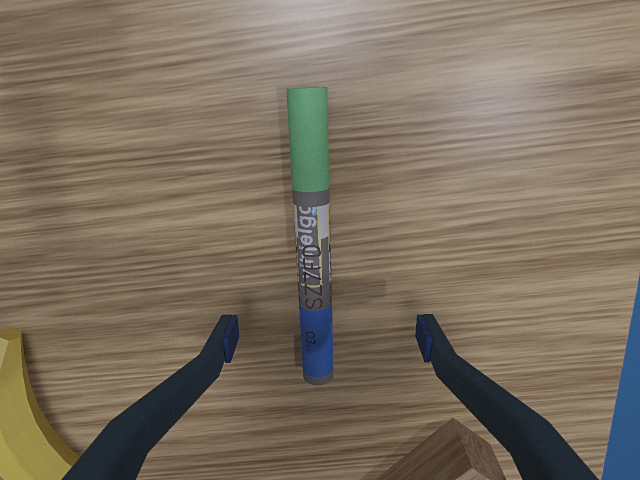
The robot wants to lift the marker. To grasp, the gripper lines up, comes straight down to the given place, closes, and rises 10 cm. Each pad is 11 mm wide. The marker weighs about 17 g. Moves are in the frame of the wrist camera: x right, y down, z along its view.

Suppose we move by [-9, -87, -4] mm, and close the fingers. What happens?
It's held firmly, and lifts cleanly.
